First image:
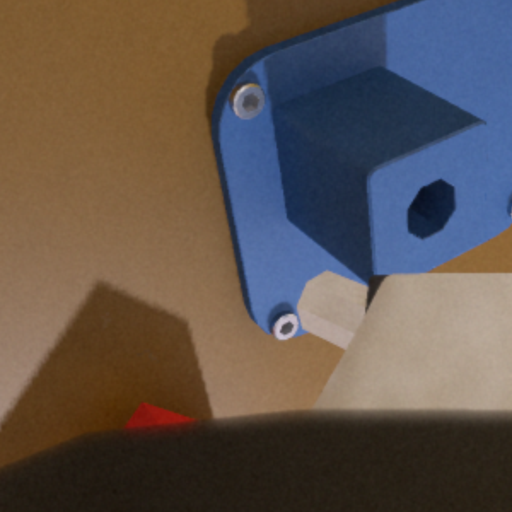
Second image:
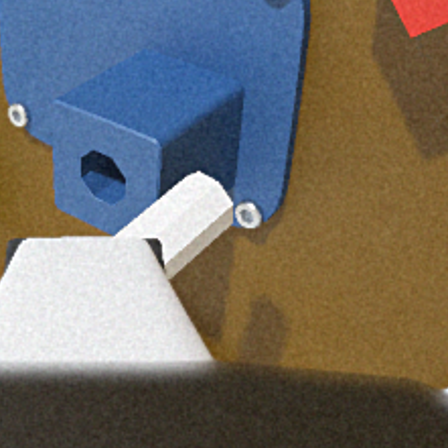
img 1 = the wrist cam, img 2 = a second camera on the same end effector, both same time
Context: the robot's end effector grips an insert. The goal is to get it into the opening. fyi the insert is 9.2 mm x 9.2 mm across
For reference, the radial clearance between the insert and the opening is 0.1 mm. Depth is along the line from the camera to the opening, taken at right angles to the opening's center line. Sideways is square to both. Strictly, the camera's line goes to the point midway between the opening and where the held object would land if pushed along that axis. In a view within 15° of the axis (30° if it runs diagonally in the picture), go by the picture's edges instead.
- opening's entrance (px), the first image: [432, 209]
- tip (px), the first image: [323, 303]
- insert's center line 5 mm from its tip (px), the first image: [345, 312]
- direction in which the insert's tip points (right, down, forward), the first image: [-0.65, -0.28, 0.70]
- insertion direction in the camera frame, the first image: [-0.59, -0.49, 0.65]
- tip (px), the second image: [209, 199]
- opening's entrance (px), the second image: [102, 178]
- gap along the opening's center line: 1.3 mm
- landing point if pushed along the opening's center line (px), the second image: [214, 195]
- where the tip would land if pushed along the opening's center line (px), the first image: [318, 298]
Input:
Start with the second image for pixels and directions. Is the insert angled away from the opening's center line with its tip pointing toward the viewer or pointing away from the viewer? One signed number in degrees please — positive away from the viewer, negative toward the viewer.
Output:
-13
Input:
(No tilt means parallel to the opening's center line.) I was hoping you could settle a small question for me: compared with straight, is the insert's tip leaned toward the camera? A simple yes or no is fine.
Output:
Yes
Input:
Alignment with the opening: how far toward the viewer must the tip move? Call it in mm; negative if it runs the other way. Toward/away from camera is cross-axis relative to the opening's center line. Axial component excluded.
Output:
-18.4
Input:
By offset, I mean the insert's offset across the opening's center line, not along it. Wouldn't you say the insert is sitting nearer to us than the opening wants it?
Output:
Yes
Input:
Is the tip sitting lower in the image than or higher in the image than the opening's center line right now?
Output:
lower
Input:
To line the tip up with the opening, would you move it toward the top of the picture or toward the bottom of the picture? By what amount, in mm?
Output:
12.8 mm up
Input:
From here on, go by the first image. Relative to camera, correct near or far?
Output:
Far
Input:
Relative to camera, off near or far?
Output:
Near
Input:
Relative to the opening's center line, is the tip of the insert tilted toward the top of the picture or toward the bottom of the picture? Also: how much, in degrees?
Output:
12 degrees down
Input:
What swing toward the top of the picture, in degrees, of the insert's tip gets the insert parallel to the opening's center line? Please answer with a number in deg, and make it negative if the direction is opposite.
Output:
12
